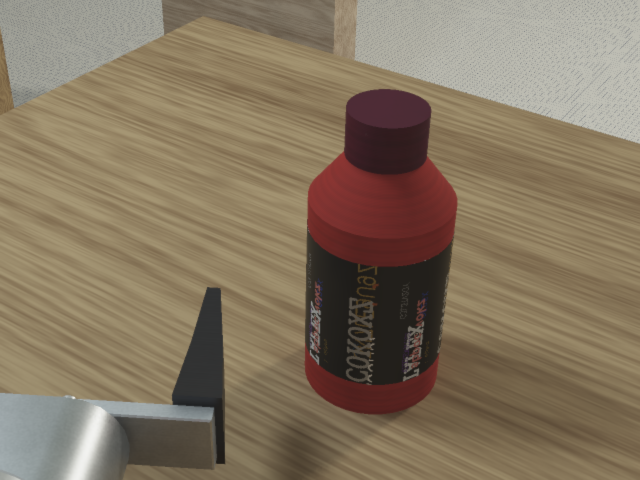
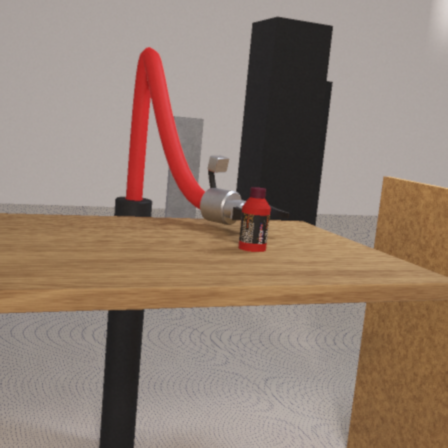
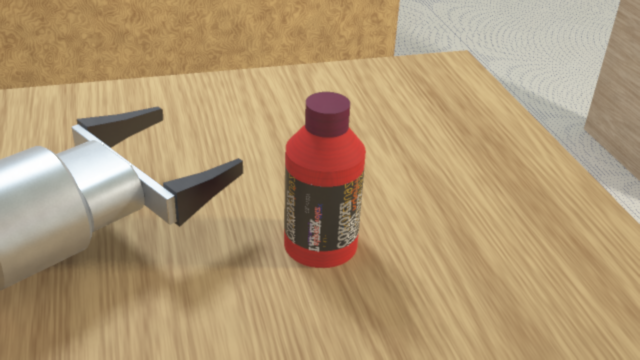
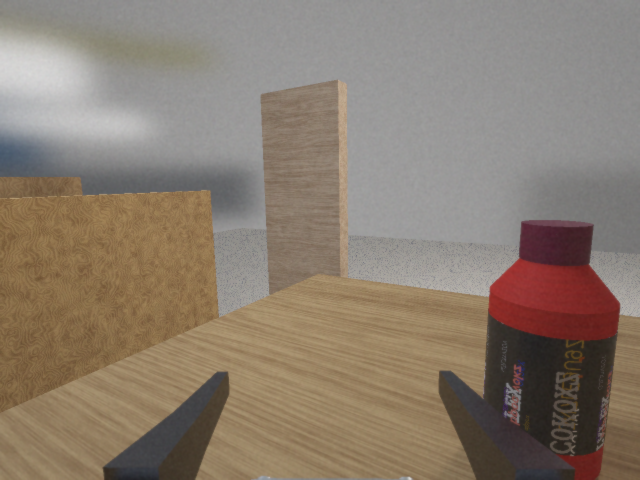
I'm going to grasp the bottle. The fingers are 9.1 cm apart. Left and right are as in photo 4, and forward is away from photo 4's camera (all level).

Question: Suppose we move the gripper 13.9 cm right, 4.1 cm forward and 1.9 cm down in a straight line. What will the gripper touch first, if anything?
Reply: The bottle
